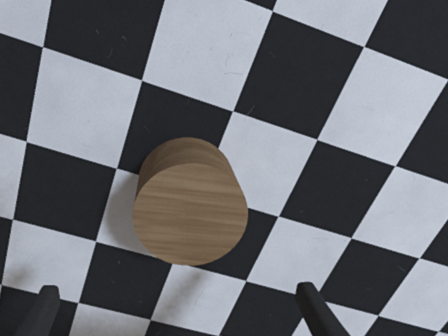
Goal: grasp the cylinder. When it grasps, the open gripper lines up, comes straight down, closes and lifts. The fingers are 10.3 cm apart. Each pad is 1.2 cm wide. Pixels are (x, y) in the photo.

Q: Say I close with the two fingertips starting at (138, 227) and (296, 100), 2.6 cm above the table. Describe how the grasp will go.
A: It's held firmly, and lifts cleanly.
